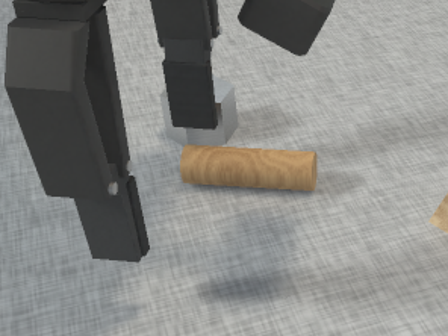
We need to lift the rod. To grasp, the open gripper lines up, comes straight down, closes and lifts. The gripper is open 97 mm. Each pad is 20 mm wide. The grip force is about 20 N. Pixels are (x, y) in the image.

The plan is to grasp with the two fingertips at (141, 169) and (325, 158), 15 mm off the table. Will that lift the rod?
Yes
